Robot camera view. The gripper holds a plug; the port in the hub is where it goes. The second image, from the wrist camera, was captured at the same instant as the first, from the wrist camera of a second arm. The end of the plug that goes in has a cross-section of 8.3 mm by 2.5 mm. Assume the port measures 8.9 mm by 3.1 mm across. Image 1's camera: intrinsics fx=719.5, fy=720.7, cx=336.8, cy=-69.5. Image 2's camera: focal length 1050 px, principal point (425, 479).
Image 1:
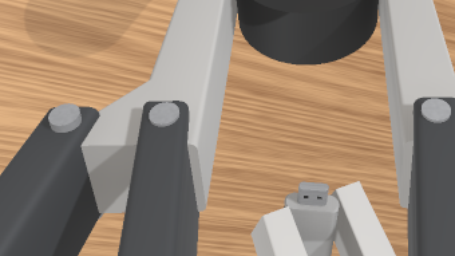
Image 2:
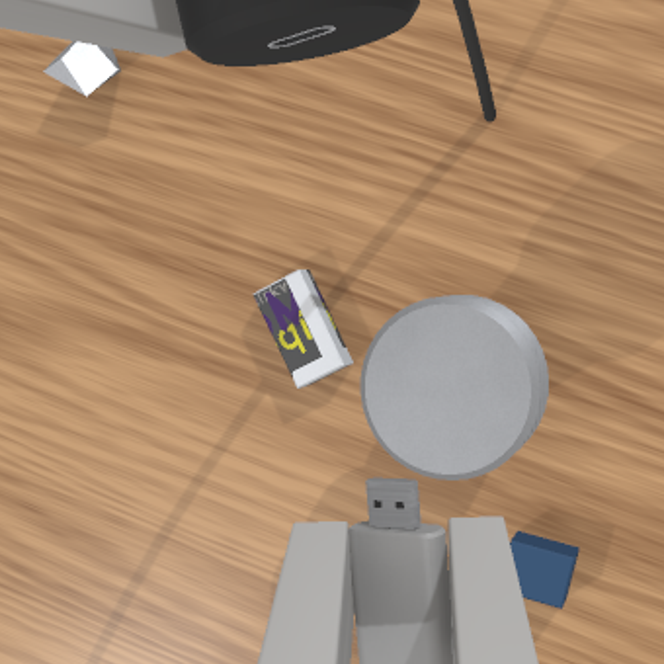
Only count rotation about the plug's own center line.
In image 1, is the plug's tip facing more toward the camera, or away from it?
toward
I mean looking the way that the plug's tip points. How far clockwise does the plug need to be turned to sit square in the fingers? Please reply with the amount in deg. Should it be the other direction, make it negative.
+29
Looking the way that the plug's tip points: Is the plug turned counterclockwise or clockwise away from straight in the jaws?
counterclockwise
